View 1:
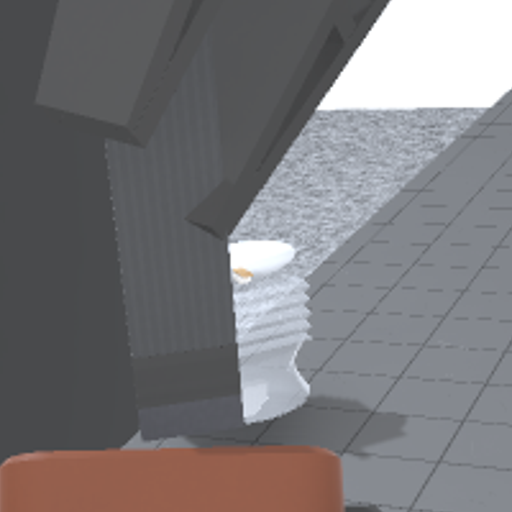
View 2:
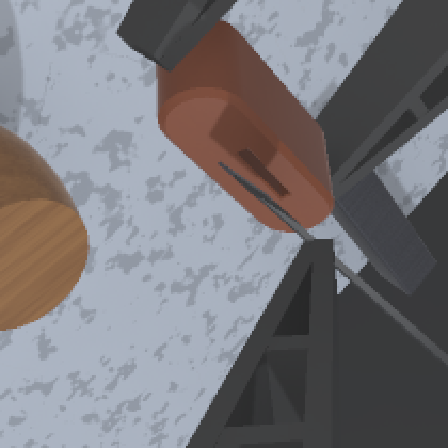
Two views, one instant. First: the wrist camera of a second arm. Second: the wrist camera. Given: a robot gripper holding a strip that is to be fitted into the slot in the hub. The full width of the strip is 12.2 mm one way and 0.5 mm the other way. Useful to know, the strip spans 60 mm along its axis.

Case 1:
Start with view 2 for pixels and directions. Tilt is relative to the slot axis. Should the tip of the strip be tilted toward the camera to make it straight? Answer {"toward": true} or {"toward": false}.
{"toward": true}
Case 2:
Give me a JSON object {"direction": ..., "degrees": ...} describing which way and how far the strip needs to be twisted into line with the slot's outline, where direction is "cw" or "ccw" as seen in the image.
{"direction": "cw", "degrees": 5}
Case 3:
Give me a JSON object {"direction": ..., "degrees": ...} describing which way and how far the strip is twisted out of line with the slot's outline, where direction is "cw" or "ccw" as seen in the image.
{"direction": "ccw", "degrees": 5}
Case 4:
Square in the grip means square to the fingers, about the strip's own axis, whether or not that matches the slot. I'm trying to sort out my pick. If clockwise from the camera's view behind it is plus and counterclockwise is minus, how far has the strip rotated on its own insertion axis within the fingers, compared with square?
-33°
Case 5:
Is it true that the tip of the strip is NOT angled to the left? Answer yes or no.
no
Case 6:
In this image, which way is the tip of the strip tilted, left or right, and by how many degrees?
Left, 31 degrees
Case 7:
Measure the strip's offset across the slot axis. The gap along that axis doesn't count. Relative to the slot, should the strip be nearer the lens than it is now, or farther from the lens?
Farther
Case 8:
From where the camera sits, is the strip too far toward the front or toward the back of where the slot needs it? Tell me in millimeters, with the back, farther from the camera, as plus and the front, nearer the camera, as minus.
-3.3 mm
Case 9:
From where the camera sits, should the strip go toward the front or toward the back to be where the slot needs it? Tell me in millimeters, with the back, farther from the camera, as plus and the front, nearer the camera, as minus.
+3.3 mm
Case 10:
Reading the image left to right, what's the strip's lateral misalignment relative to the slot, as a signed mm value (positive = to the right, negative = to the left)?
-3.6 mm
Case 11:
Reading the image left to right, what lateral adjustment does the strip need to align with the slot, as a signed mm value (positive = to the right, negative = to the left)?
+3.6 mm
